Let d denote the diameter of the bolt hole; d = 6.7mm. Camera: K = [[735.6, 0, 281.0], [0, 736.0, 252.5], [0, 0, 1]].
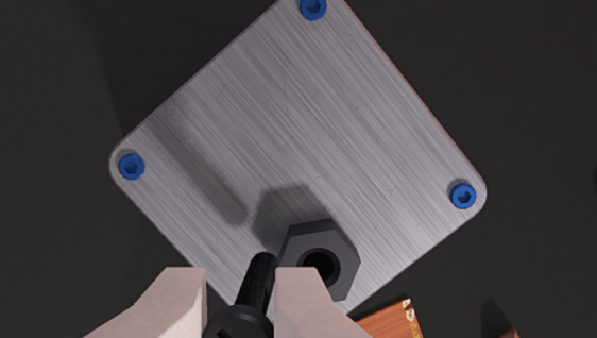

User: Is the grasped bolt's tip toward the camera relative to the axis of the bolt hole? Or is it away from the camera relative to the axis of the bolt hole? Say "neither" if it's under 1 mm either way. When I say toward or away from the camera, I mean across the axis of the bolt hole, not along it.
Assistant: Toward
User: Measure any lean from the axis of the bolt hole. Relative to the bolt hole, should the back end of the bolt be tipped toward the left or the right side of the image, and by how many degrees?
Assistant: Toward the right side, 4.3 degrees
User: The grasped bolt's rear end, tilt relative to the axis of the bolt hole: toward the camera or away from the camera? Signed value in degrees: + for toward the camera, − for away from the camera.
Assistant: 0.5
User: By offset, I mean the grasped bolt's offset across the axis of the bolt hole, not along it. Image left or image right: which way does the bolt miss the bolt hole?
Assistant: Image left
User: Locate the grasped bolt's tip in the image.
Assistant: [264, 264]
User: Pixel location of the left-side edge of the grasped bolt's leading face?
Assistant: [250, 264]
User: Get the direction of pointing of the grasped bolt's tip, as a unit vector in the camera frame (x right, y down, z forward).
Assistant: [0.08, -0.28, 0.96]
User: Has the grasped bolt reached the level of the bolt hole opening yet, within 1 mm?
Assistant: Yes
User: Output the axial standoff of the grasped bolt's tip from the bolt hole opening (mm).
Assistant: 0.4 mm
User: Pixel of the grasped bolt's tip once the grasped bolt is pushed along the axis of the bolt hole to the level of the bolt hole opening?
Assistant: [264, 264]
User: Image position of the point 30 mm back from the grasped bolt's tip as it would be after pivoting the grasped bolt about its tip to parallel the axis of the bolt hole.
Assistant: [260, 318]
